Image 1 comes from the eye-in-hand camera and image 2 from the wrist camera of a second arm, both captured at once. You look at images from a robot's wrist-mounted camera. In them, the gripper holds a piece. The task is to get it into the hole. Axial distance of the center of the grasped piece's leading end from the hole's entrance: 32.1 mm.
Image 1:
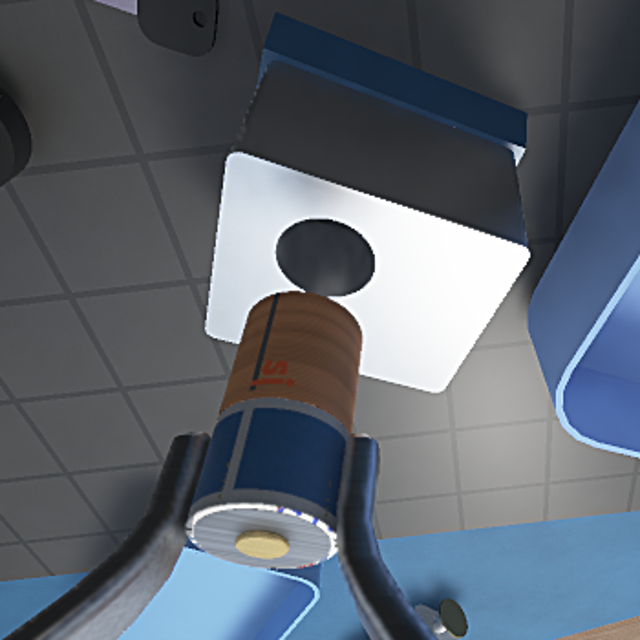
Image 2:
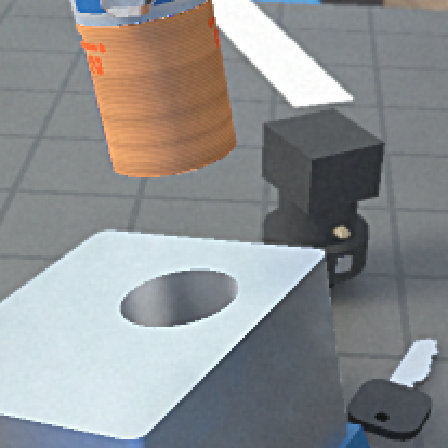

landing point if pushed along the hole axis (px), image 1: (323, 244)
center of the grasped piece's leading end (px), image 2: (173, 154)

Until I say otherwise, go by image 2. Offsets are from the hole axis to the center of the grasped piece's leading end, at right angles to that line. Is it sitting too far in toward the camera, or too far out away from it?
Too far in toward the camera

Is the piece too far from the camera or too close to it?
Too close to the camera, by 1.5 mm.
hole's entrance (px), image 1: (326, 260)
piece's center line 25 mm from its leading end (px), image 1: (287, 423)
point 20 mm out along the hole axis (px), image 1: (316, 312)
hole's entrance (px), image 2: (179, 297)
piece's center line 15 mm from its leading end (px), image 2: (158, 79)
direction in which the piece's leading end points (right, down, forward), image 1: [0.01, -0.77, 0.64]
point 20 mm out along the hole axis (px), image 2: (160, 212)
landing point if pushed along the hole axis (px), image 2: (202, 295)
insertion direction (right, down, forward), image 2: [0.16, 0.82, 0.54]
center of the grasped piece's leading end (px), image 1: (305, 332)

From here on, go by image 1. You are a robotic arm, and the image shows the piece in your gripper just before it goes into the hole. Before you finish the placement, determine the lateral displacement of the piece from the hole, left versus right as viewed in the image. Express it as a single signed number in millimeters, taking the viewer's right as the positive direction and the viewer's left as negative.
-1.5 mm
